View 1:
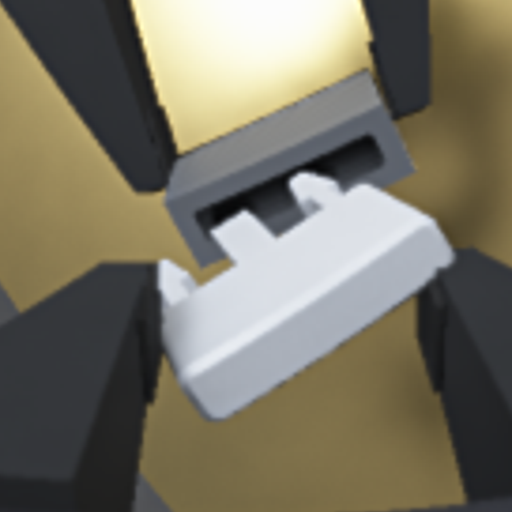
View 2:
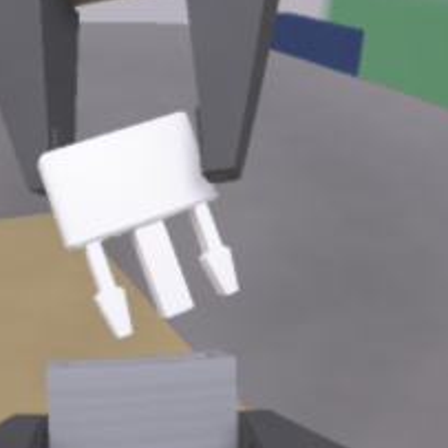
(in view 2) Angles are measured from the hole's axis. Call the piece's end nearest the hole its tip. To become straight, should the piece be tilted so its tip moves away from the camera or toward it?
It should be tilted so its tip moves toward the camera.
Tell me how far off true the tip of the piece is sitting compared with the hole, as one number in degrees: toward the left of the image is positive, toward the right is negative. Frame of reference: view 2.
-17.2°
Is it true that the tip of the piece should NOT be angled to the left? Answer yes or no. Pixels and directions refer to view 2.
no
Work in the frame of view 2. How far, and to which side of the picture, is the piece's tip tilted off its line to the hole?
17.2° to the right
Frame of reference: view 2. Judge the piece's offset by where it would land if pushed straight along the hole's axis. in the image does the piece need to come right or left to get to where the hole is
left
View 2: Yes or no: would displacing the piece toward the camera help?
Yes
